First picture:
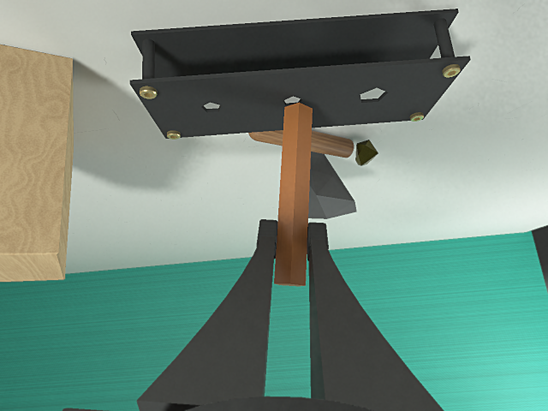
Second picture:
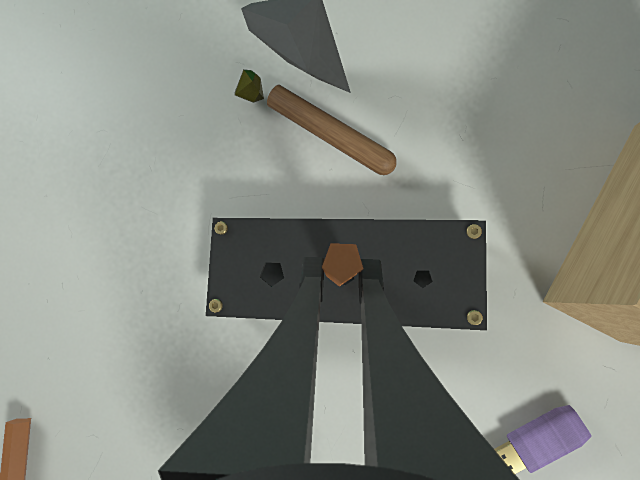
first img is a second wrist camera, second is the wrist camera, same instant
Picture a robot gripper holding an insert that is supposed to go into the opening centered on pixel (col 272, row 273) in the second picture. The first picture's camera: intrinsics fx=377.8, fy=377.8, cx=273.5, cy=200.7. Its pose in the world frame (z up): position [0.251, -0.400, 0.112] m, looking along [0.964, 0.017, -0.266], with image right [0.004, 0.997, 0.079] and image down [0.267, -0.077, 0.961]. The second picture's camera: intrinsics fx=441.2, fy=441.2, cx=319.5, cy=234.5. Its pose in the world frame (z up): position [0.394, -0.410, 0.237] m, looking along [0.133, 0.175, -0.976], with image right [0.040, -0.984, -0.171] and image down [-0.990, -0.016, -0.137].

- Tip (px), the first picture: [298, 110]
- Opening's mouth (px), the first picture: [372, 96]
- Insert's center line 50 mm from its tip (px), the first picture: [292, 217]
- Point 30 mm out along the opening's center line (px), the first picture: [383, 157]
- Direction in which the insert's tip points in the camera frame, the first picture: [0.06, -0.96, 0.27]
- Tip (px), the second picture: [339, 272]
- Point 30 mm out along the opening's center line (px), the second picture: [252, 269]
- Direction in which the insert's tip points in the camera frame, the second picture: [0.03, 0.13, 0.99]
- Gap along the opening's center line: 4 mm
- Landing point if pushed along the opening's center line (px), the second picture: [340, 272]
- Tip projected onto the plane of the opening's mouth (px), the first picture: [297, 103]
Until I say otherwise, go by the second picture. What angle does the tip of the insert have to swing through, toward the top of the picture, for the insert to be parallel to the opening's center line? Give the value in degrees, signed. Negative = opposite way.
-1
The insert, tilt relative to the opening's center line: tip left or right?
Left
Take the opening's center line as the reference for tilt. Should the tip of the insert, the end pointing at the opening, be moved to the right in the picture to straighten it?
Yes
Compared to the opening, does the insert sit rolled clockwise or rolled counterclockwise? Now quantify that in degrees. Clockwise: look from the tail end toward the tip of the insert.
0 degrees
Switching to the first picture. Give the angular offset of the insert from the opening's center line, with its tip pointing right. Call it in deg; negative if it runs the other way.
+8
